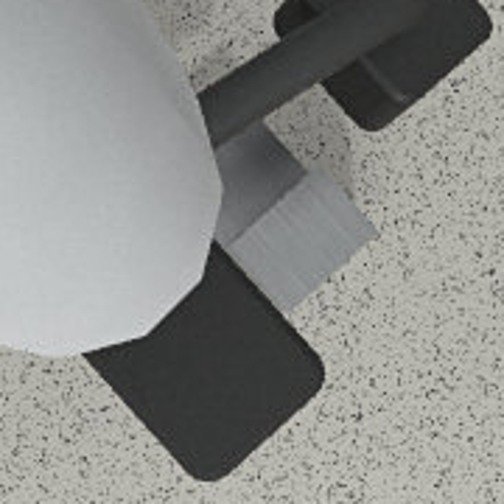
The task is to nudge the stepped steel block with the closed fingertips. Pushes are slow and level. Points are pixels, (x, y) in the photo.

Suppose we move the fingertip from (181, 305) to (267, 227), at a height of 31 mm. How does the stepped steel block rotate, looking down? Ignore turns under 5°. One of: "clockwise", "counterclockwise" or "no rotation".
no rotation
